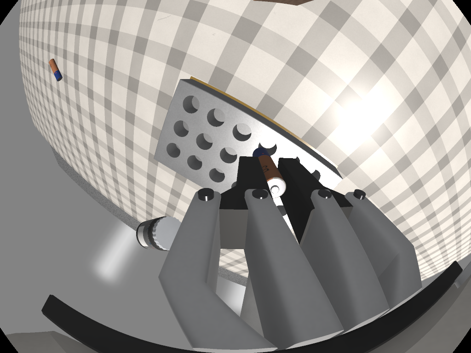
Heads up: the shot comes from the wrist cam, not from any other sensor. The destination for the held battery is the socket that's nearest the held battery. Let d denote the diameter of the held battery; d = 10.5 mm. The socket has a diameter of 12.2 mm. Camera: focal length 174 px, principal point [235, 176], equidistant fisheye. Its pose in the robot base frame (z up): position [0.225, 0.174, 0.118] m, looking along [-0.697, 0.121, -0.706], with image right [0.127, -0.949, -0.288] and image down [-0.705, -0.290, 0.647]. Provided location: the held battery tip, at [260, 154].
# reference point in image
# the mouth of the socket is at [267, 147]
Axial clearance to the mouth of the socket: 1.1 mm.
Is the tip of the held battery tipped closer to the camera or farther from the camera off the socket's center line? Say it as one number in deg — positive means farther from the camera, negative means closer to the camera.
5
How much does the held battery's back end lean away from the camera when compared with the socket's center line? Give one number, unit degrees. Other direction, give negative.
-5
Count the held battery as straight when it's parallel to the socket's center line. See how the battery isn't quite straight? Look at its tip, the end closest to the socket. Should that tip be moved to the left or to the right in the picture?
Right
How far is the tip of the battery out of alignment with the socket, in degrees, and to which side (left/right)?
11 degrees, left
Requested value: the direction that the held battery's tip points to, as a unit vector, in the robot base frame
[-0.32, 0.24, -0.92]
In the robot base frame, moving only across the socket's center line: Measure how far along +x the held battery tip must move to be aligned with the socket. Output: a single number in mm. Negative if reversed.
5.6
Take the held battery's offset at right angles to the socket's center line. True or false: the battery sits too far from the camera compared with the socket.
True
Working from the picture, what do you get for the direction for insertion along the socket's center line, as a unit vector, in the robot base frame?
[-0.21, 0.07, -0.97]
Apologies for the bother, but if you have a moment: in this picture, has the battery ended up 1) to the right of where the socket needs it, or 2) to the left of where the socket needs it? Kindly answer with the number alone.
2
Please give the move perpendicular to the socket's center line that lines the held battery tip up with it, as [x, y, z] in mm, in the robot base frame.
[5.6, -3.2, -1.4]
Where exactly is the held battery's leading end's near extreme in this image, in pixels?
[261, 147]
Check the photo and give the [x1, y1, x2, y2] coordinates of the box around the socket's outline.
[258, 138, 276, 156]
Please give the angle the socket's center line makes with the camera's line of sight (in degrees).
21
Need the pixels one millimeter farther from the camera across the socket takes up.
1.4
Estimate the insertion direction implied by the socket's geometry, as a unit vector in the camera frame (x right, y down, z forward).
[0.19, -0.50, 0.85]
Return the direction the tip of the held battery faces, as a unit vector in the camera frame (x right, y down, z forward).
[-0.01, -0.44, 0.90]
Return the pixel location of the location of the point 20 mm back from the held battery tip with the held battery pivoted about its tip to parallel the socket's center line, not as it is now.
[258, 169]
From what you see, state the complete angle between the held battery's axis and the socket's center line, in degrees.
12
